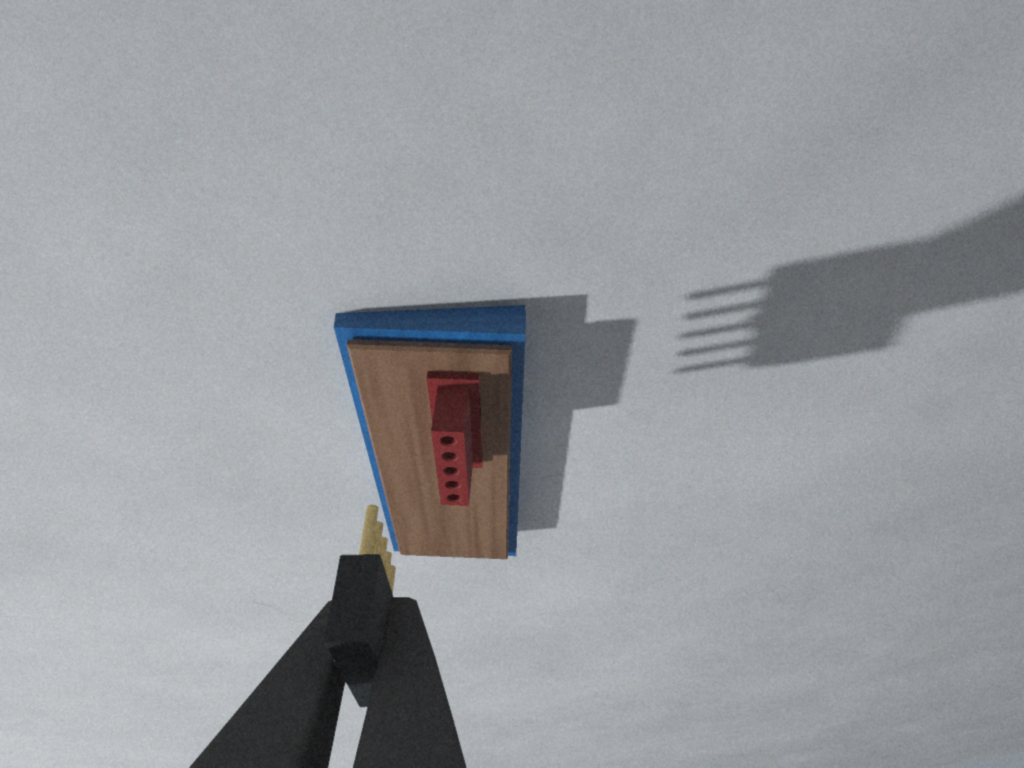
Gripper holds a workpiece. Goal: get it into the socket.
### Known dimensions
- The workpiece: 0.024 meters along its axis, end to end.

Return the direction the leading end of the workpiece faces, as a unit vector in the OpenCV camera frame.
[-0.01, -0.73, 0.69]
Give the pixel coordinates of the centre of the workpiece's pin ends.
(382, 539)
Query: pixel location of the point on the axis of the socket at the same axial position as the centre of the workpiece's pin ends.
(442, 552)
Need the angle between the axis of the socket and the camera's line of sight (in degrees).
57.4 degrees
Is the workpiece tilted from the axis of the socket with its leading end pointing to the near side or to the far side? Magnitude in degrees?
far side, 3.1 degrees
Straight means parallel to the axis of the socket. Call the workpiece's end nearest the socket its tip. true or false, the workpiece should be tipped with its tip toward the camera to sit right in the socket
true
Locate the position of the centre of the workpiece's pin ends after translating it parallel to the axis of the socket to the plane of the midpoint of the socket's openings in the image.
(397, 458)
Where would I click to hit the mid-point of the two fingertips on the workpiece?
(375, 608)
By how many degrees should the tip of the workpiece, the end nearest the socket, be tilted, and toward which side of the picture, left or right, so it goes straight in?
2.3° to the right
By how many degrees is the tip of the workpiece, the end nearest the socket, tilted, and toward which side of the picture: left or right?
2.3° to the left
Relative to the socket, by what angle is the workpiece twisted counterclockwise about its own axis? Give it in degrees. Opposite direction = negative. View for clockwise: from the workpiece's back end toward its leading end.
1.4
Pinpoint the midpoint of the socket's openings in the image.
(451, 471)
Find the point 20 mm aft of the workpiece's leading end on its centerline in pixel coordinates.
(366, 654)
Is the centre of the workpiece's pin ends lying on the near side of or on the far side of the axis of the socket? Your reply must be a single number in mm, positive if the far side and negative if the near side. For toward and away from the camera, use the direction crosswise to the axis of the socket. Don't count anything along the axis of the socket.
-2
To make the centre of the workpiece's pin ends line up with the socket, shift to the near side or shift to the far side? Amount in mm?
far side, 2 mm
